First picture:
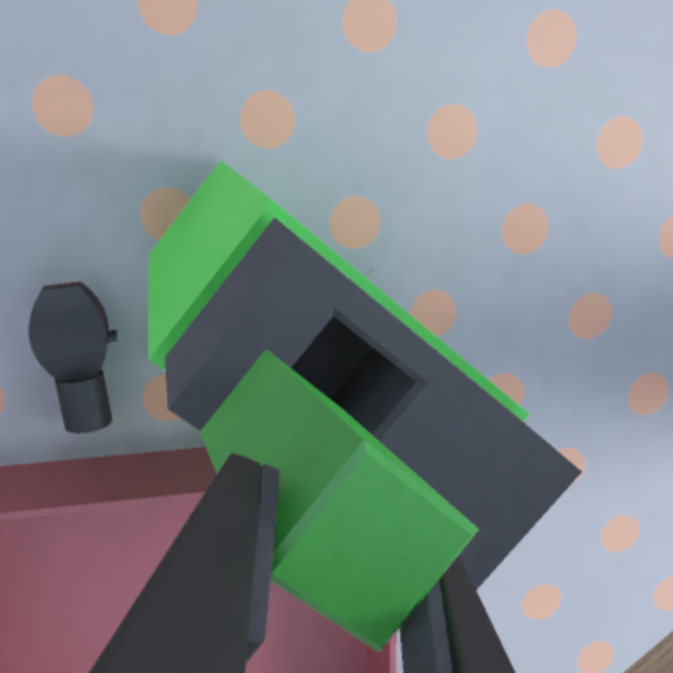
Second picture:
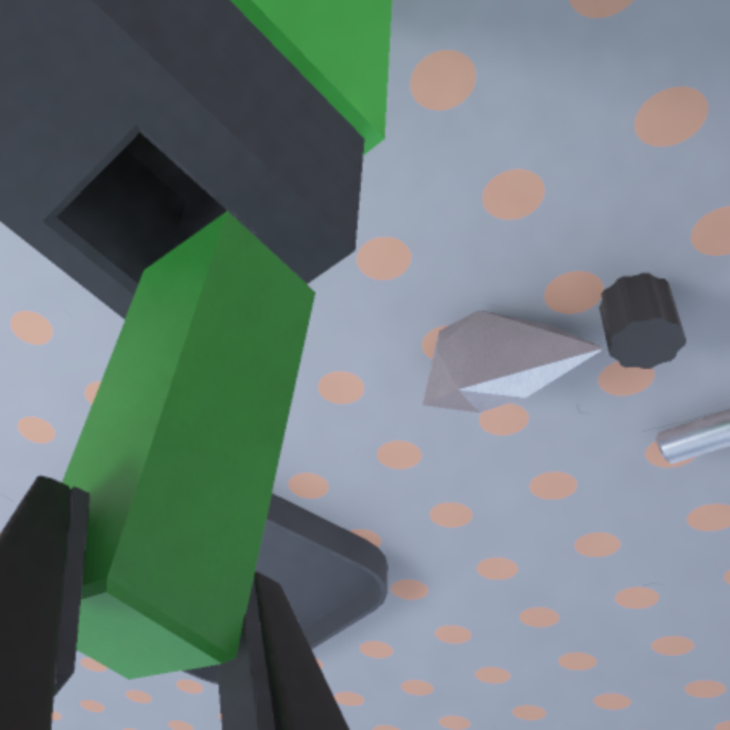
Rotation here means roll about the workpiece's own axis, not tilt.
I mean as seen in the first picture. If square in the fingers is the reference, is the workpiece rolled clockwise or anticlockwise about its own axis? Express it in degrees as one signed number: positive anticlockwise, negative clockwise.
-12
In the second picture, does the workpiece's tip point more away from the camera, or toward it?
away
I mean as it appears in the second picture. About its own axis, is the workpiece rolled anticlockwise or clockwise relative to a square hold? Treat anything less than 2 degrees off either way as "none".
clockwise
